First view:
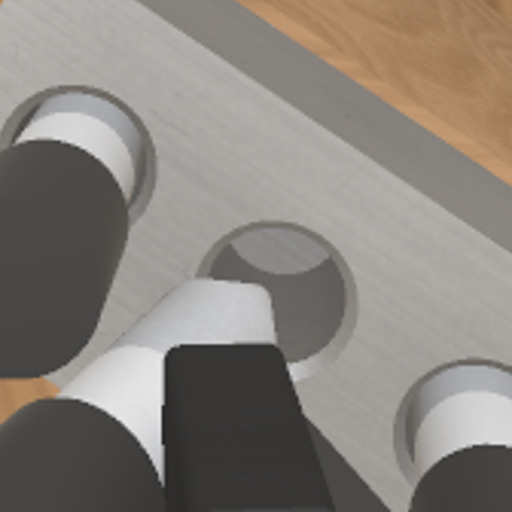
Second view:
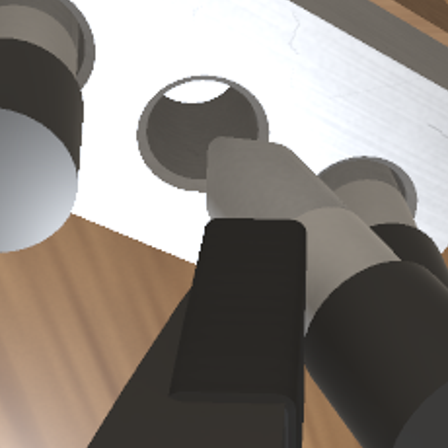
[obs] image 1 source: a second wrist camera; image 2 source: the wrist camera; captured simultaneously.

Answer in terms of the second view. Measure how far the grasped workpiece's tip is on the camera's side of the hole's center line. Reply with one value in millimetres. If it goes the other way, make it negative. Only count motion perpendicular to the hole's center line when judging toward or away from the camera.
-1.0
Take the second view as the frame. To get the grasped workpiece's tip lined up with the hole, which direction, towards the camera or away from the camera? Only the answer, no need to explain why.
towards
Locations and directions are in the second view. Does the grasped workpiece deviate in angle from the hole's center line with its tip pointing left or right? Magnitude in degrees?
left, 17 deg
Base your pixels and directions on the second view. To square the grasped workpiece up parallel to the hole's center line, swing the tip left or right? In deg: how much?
right, 17 deg
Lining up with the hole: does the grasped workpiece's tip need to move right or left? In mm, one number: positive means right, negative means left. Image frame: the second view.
-1.6
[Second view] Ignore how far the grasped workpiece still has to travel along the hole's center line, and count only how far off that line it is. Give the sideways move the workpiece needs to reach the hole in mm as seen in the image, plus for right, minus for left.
-1.6 mm
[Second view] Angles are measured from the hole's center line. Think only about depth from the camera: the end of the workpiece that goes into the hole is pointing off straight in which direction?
Toward the camera
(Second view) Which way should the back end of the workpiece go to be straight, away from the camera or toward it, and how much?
Toward the camera, 2 degrees.
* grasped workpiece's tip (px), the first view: (255, 299)
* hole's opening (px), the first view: (274, 301)
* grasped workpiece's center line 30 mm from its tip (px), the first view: (118, 448)
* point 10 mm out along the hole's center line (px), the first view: (270, 348)
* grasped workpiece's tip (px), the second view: (219, 147)
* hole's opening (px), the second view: (203, 135)
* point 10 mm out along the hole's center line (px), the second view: (209, 177)
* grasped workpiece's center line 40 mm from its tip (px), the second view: (389, 346)
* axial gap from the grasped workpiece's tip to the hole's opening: 1.7 mm
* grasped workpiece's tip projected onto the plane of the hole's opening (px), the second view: (218, 141)
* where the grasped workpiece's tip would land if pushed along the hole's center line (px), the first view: (256, 292)
